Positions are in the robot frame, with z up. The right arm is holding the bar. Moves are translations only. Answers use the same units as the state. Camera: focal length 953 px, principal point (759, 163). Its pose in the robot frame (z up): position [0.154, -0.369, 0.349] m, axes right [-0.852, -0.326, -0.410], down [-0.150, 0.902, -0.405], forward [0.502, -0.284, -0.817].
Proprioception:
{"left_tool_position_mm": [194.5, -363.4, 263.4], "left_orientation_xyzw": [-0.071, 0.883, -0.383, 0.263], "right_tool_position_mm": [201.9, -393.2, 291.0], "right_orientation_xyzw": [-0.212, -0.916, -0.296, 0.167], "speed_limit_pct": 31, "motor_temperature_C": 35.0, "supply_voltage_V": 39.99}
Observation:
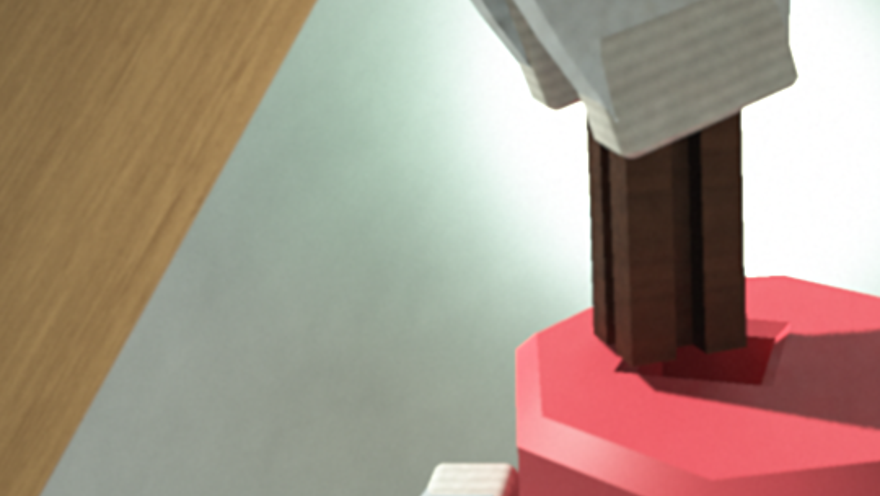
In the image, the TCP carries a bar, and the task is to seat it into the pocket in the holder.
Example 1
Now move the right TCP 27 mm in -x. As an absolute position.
[174.9, -393.2, 291.0]
